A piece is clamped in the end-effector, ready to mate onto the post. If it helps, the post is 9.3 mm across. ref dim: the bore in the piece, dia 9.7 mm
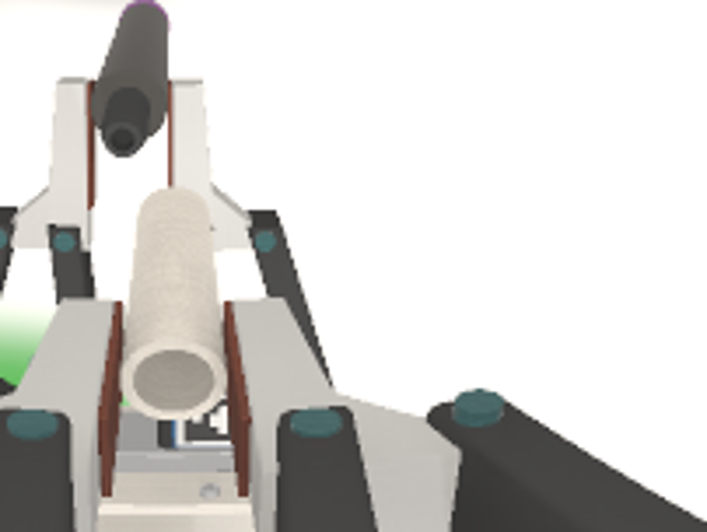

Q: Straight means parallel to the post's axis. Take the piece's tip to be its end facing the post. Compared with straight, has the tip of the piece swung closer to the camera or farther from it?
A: closer
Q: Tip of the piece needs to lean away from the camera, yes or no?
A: Yes
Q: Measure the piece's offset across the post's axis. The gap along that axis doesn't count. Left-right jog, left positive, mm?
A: 10.3 mm
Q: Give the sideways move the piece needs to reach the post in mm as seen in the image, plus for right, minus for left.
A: -10.3 mm
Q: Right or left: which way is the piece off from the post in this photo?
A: It's off to the right.
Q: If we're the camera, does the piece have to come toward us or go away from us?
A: toward us
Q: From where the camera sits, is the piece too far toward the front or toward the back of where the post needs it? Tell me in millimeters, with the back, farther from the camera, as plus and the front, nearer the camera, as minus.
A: +8.8 mm
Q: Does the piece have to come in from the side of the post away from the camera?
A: Yes
